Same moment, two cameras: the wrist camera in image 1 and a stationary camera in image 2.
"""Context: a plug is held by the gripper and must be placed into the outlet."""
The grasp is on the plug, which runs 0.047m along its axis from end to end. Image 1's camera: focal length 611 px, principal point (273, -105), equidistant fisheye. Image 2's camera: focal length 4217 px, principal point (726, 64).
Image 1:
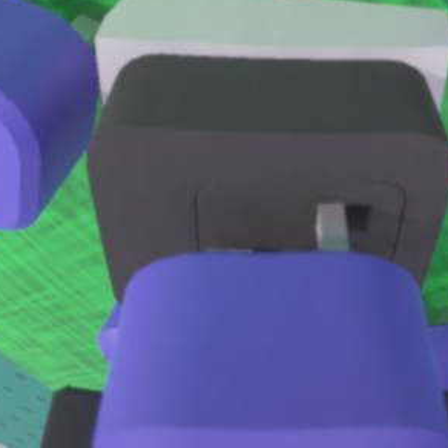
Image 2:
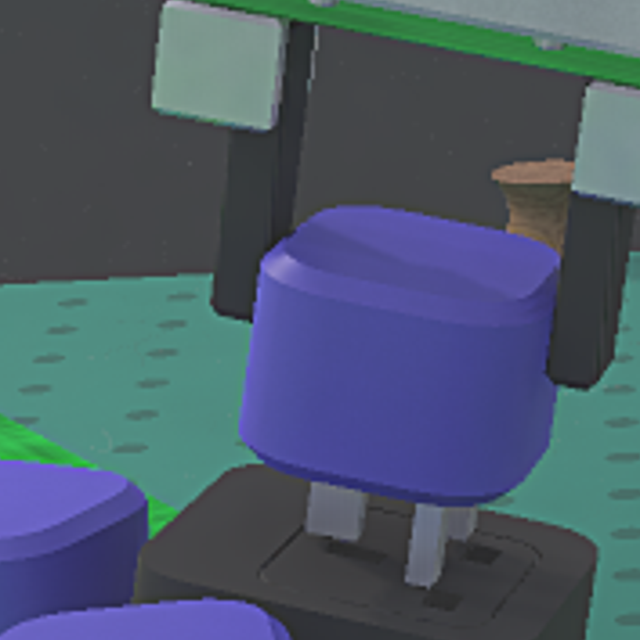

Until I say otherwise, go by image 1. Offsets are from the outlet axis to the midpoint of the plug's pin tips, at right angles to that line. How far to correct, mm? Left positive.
-4 mm
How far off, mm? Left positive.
4 mm
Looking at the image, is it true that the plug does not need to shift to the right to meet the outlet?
No
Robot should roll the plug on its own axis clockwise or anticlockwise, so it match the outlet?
clockwise
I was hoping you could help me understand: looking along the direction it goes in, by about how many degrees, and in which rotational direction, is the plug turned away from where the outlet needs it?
2° counterclockwise
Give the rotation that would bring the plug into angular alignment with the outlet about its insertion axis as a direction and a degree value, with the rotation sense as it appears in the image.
clockwise 2 deg
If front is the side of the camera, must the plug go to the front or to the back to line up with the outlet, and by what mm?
To the back, 3 mm.
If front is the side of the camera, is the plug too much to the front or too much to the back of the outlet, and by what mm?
Too much to the front, 3 mm.
